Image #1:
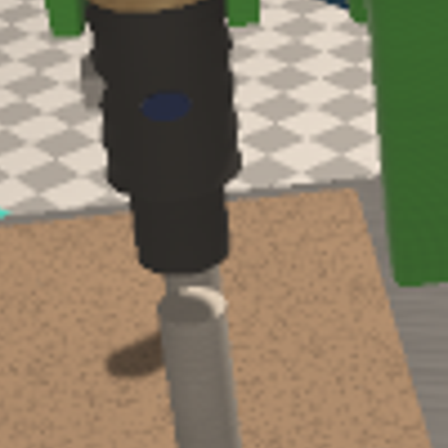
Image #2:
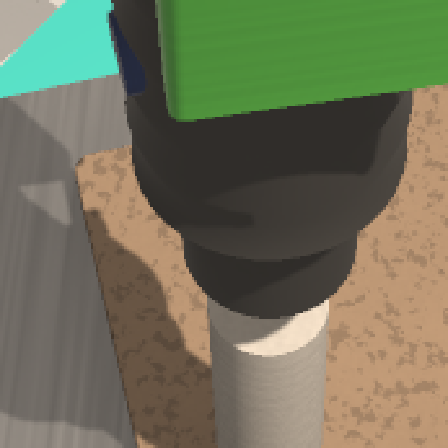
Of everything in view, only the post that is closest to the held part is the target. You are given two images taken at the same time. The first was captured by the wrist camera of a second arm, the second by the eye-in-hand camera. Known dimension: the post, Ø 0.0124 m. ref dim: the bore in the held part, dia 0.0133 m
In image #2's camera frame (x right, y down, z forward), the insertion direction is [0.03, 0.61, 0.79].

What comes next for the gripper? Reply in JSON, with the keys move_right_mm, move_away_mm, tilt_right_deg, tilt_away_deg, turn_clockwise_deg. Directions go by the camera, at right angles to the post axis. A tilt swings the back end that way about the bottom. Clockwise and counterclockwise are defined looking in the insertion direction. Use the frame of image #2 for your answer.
{"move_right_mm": -0.2, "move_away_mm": -0.2, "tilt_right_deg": 0, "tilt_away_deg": 0, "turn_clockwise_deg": 0}
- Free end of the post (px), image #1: [191, 305]
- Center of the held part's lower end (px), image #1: [184, 252]
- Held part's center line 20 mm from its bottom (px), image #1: [172, 150]
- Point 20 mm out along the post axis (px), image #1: [179, 208]
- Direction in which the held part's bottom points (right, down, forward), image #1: [0.02, 0.86, 0.51]
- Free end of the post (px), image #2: [268, 300]
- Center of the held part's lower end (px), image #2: [269, 242]
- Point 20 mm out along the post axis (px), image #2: [267, 193]
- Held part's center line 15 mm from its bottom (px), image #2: [269, 154]
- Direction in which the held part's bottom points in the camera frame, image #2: [0.03, 0.61, 0.79]
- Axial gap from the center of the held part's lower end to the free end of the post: 1.1 cm
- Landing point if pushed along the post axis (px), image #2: [270, 298]
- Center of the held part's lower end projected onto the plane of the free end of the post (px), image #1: [190, 305]
